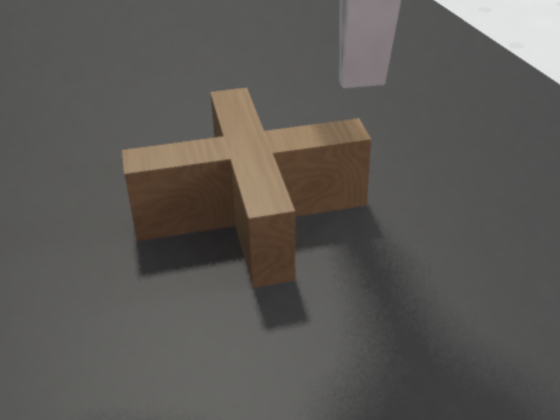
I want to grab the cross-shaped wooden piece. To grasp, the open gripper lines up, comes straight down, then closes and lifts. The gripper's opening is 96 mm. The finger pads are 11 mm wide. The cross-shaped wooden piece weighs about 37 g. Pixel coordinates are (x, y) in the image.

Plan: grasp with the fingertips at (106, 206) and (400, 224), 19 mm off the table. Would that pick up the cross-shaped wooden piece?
Yes.
